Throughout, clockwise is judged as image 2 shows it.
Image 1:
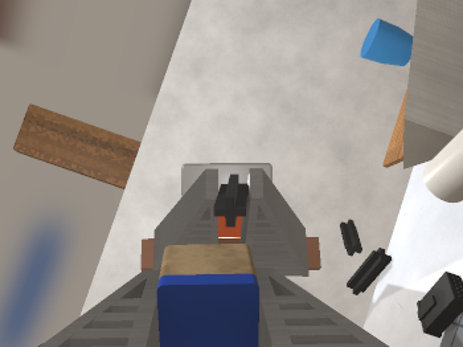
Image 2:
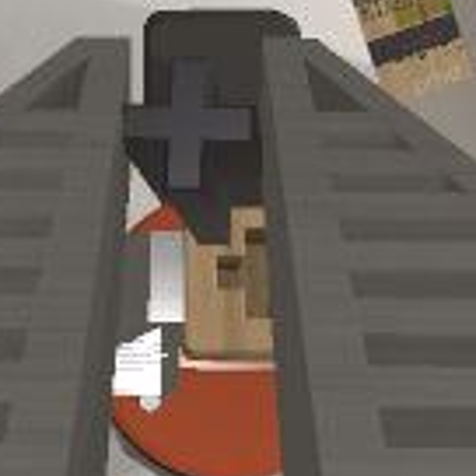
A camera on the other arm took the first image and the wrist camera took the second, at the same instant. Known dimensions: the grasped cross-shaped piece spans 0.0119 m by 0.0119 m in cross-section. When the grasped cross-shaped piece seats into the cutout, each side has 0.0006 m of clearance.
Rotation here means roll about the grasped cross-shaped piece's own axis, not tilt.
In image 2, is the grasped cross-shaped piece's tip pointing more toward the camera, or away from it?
away

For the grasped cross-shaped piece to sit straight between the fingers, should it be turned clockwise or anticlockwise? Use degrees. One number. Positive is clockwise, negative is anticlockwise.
-2.0

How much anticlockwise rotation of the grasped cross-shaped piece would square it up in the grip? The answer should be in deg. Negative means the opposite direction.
2.0
